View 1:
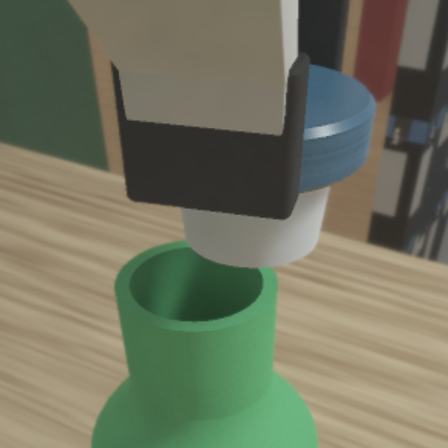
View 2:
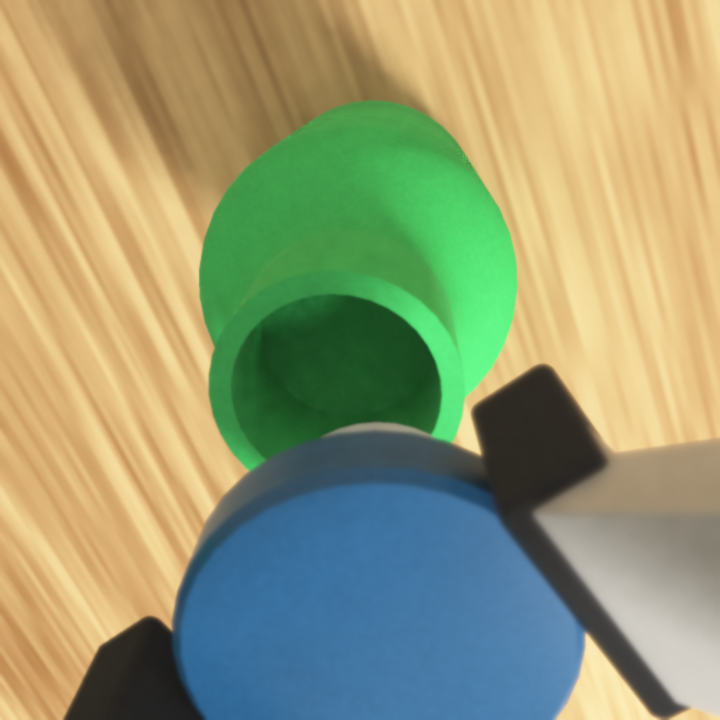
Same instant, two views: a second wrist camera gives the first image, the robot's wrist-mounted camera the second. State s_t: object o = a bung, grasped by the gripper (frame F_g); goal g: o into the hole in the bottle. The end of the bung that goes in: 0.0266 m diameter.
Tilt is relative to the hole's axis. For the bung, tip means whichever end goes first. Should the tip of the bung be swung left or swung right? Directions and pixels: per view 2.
It should be swung right.

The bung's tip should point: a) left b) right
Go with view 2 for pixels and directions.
b

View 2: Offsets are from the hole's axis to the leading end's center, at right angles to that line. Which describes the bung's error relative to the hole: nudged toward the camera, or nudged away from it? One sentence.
It's nudged away from the camera.

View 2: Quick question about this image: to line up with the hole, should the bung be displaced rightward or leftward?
It should be displaced leftward.
